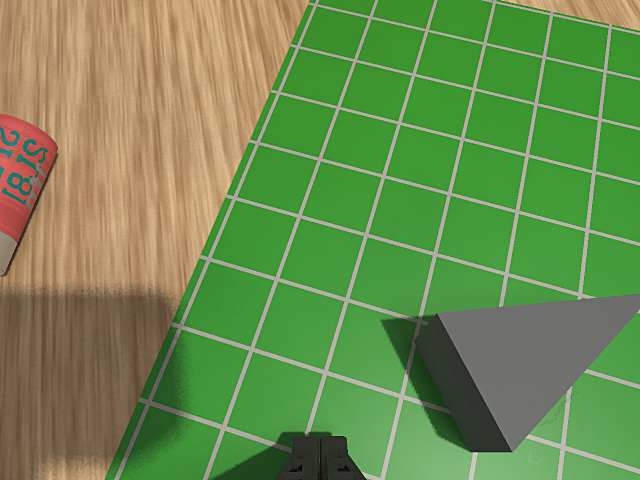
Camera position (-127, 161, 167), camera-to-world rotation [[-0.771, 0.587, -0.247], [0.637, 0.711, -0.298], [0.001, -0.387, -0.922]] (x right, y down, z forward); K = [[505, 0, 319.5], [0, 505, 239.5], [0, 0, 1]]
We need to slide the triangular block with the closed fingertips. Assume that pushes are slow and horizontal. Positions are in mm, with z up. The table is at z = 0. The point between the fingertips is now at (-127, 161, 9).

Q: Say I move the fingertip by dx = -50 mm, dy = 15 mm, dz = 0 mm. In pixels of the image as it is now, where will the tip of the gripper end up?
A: (476, 381)

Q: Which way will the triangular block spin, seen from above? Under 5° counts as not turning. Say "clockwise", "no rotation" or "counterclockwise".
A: no rotation

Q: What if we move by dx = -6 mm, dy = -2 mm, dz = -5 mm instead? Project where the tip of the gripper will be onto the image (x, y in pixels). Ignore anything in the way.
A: (330, 433)

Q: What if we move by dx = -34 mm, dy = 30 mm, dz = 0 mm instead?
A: (476, 457)

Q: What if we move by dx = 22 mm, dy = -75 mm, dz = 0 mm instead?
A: (119, 306)
